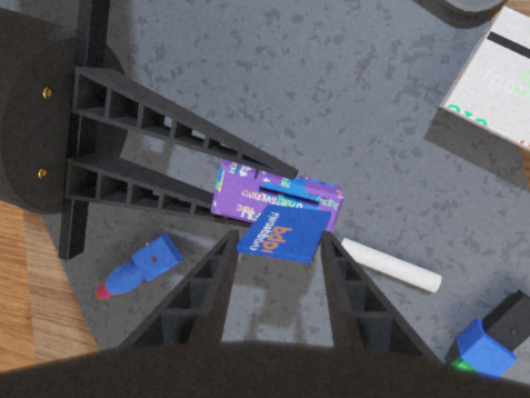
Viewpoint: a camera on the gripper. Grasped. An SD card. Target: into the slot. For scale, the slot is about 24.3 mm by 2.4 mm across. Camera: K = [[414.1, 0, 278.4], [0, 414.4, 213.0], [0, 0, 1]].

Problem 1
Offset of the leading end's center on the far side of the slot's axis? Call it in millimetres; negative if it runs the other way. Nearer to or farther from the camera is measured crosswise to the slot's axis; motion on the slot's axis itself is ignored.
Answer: +1

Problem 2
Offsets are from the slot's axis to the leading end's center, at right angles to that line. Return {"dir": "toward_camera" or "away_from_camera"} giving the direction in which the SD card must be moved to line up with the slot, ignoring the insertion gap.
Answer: {"dir": "toward_camera"}
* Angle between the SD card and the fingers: 17 degrees
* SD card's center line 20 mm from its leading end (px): [283, 236]
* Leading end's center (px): [299, 209]
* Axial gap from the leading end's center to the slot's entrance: 11 mm
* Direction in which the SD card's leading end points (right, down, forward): [0.29, -0.44, 0.85]

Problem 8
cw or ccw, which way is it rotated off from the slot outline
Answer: ccw

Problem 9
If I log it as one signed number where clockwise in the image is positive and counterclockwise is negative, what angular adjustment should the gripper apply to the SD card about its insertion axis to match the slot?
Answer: 14°
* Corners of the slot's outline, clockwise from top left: [259, 186], [319, 202], [317, 207], [258, 192]

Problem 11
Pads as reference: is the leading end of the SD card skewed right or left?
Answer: Right
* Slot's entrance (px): [289, 197]

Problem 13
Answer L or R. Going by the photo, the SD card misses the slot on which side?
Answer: R
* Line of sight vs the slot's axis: 18 degrees
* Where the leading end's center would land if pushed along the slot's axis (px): [298, 200]
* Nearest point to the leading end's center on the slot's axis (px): [289, 206]

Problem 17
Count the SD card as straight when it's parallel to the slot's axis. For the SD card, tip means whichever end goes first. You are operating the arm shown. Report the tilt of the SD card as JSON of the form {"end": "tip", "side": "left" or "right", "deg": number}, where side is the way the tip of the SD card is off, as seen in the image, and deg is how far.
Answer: {"end": "tip", "side": "right", "deg": 16}

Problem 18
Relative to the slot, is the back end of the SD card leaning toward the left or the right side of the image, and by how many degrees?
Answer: Toward the left side, 16 degrees
